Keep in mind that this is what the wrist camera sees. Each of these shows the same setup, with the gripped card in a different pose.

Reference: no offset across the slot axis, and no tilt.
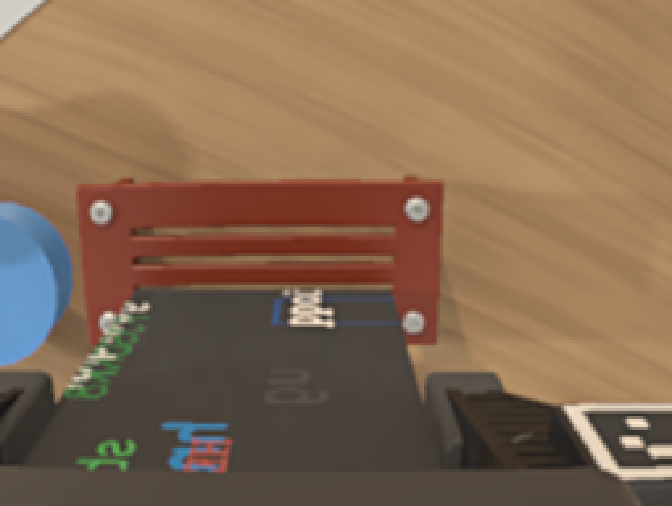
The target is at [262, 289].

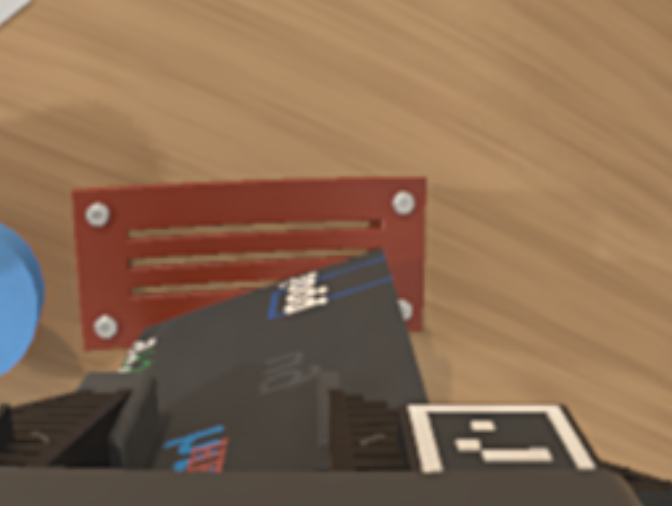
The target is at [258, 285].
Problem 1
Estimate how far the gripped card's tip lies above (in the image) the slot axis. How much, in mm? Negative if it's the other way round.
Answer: 0.3
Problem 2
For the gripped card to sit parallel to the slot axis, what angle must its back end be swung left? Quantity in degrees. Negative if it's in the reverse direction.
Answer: -10
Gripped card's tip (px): [261, 289]
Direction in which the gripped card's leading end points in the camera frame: [0.00, -0.37, 0.93]
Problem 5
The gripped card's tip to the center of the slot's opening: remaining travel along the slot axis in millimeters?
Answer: Hard to tell when looking along the axis: probably 0 to 16 mm. A side view would help.

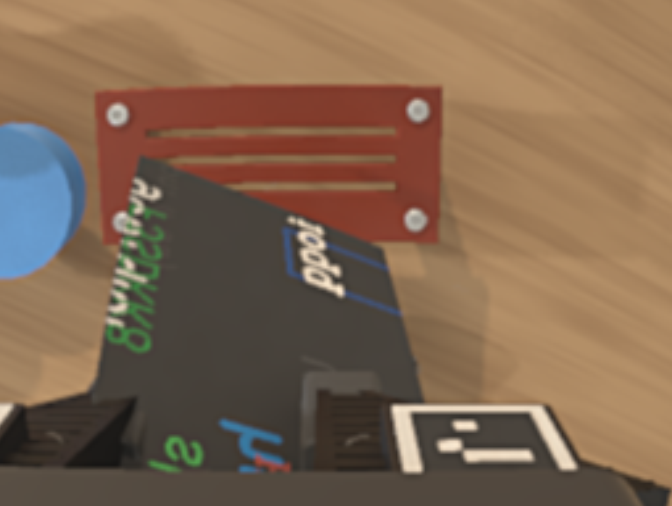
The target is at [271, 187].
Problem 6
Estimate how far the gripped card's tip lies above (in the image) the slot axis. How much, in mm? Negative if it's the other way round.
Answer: -0.2
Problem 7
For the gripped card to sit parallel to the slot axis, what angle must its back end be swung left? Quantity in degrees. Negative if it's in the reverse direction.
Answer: 5
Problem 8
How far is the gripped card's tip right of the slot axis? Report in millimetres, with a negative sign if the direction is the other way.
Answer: -0.1
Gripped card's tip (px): [265, 203]
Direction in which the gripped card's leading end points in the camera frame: [-0.09, -0.66, 0.75]
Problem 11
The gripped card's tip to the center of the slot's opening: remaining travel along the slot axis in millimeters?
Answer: Hard to tell when looking along the axis: probably 9 to 28 mm. A side view would help.

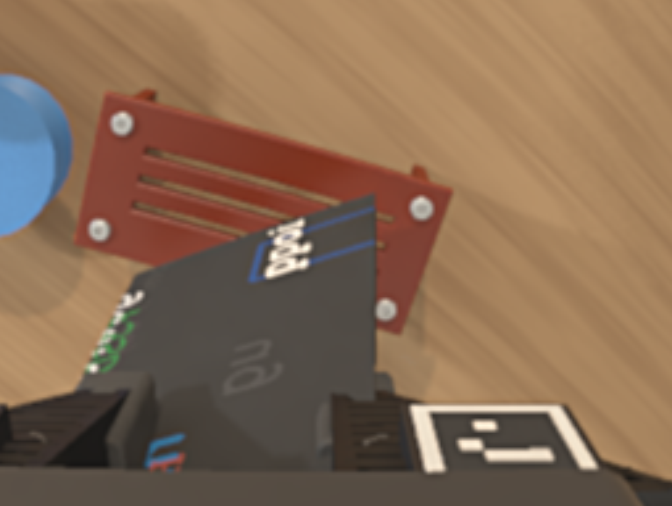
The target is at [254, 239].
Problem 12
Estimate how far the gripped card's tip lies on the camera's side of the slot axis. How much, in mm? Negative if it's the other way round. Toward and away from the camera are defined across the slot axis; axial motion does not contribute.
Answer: 3.5
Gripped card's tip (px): [250, 235]
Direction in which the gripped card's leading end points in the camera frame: [0.06, -0.56, 0.83]
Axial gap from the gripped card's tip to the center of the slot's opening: 8.2 mm

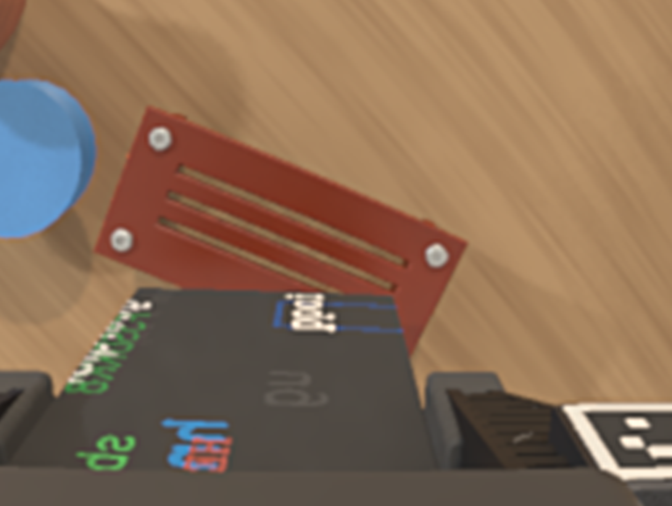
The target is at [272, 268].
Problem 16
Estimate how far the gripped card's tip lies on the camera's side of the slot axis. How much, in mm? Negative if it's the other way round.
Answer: -2.8
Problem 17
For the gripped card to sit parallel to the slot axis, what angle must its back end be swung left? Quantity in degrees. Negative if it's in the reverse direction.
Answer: 0
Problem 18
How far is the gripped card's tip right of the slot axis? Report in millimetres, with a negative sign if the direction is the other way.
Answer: -0.5
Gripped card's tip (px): [264, 292]
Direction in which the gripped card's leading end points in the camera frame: [0.01, -0.37, 0.93]
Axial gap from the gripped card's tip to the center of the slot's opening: 10.4 mm
